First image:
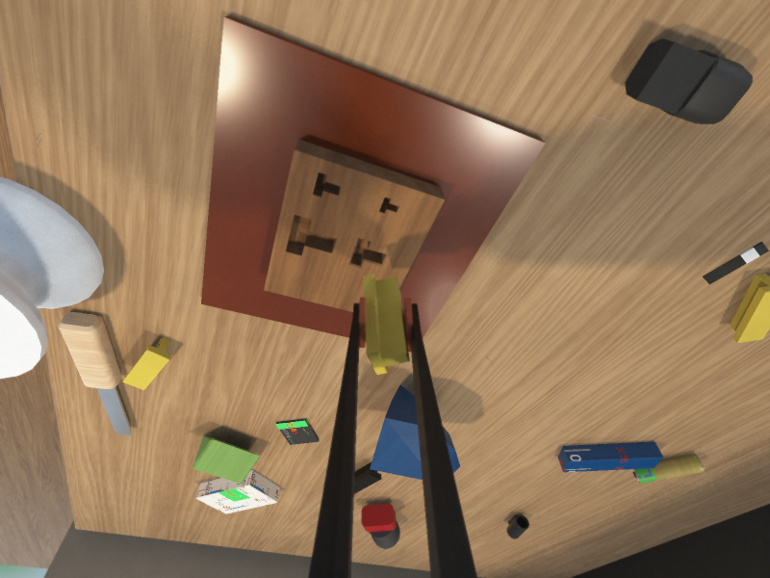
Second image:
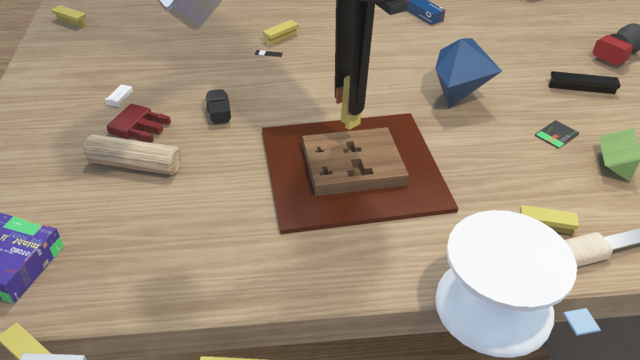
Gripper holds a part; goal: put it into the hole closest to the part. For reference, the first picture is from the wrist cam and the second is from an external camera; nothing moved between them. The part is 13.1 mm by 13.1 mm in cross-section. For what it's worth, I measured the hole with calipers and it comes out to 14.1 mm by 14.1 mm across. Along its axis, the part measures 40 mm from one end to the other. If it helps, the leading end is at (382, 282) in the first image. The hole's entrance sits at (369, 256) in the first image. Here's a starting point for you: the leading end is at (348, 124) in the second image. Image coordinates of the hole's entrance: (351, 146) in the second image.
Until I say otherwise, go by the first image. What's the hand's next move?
Swing the part's rear end 3 deg to the left and 4 deg nearer to the camera, pivoting on its leading end. Turn it 35 deg clockwise, as seen from its rear end. Move the part 6 mm to the left. Then slide it straight in.

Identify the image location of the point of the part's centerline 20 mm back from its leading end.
(386, 319)

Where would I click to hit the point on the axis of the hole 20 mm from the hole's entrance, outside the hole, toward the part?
(369, 284)

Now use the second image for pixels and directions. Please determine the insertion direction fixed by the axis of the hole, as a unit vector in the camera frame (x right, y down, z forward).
[-0.01, 0.74, 0.67]

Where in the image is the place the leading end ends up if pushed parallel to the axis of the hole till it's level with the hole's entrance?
(347, 142)

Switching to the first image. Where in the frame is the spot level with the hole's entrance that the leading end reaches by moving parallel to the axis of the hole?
(381, 256)

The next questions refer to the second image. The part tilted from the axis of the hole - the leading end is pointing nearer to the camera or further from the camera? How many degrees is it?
nearer, 5 deg
